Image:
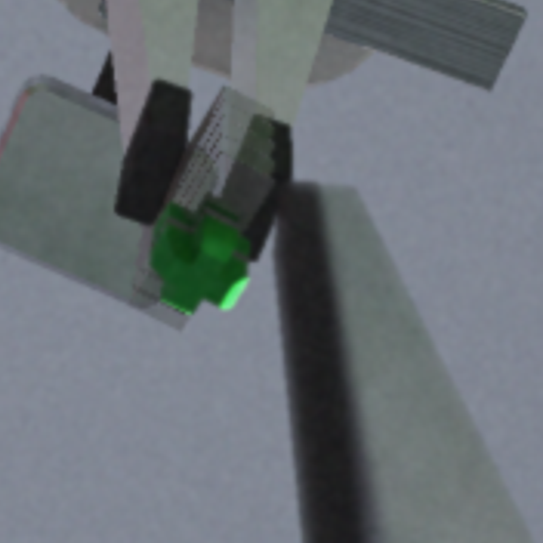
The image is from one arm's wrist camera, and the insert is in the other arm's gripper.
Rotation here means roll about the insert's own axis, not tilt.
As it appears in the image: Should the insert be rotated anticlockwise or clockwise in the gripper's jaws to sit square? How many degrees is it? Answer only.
9° anticlockwise
